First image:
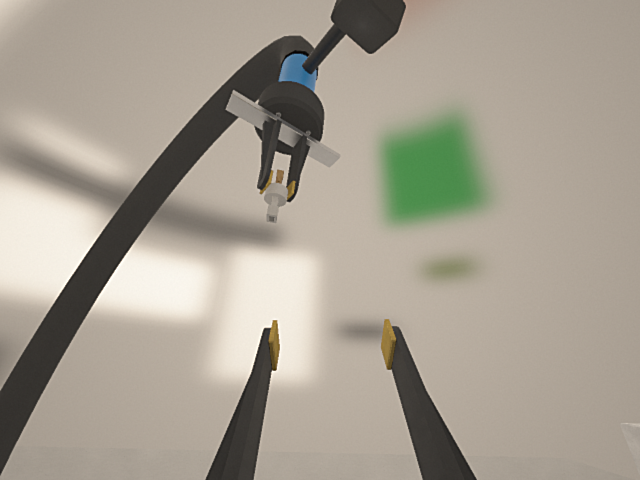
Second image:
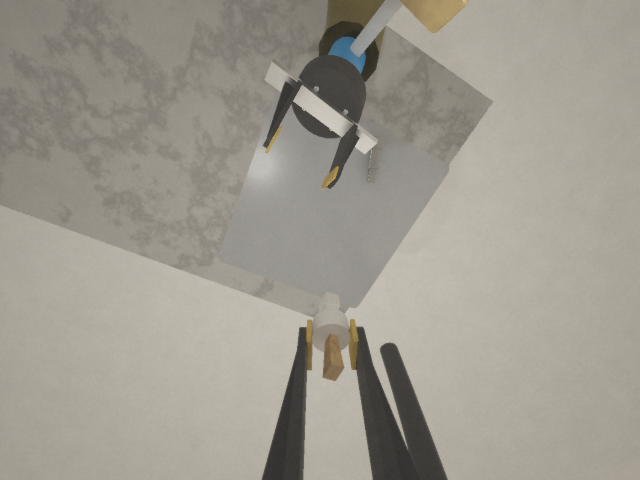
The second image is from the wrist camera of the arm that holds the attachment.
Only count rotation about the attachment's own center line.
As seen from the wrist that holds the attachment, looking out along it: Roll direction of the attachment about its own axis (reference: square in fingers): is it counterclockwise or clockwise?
Clockwise
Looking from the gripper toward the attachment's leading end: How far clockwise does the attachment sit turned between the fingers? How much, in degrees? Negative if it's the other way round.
23
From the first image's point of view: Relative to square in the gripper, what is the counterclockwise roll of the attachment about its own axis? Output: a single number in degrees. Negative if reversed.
23
